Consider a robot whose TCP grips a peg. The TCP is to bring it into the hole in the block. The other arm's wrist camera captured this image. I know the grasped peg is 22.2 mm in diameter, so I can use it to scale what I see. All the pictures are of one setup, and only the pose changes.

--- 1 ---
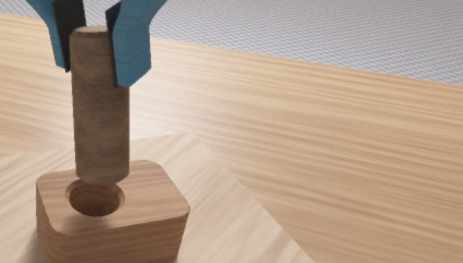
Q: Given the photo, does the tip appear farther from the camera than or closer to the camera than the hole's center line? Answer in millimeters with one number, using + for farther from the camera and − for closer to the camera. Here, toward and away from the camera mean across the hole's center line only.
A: -1.9

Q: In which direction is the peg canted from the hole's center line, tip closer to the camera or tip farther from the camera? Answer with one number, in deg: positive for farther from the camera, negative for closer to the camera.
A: -12

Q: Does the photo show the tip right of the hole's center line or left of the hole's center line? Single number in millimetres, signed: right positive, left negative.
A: 2.4

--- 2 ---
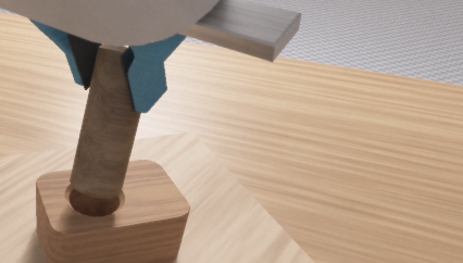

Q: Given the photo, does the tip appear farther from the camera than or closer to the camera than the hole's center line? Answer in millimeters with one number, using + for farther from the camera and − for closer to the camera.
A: -3.9

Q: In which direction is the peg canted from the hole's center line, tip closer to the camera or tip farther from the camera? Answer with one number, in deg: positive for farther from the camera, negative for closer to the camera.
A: -22

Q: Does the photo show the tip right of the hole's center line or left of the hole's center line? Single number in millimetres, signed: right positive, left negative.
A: -0.4

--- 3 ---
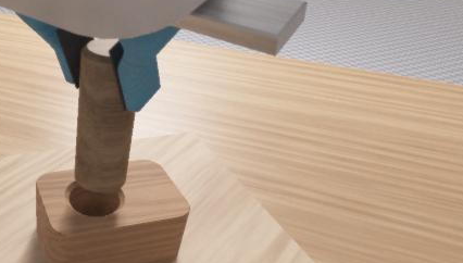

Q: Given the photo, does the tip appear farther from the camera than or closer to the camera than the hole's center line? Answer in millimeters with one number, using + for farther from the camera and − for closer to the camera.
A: 2.0

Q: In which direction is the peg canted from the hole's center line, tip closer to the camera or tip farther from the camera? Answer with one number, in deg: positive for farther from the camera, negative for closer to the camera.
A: -1

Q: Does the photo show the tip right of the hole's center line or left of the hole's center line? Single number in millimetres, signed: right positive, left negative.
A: 1.5

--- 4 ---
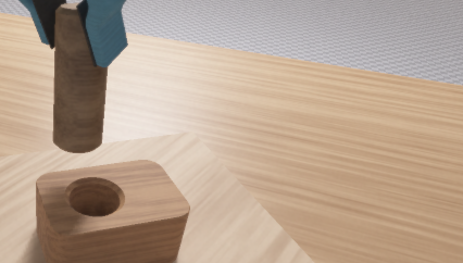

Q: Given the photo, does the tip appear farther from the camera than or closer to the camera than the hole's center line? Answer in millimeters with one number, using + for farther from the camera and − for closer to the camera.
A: 17.2

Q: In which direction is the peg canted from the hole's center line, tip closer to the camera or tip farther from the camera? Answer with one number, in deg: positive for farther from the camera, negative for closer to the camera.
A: -9

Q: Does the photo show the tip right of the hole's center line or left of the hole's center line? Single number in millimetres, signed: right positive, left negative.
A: -9.5

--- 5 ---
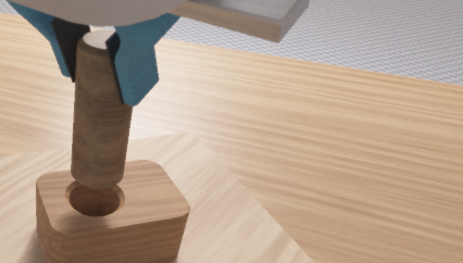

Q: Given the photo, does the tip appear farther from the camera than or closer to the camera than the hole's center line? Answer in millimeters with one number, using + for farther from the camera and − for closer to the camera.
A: 0.0

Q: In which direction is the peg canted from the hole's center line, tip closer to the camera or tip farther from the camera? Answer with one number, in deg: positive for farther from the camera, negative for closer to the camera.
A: 0

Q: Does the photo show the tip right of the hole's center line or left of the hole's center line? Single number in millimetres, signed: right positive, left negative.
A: 0.0

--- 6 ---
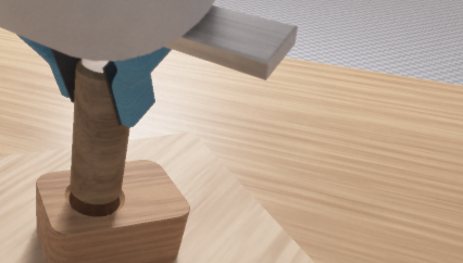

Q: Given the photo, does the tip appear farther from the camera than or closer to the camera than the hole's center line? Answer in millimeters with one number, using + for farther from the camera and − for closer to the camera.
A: 0.0

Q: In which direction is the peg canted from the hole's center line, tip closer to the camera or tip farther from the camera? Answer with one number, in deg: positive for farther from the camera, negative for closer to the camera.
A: 0

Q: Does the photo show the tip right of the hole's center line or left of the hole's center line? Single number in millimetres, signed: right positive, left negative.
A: 0.0
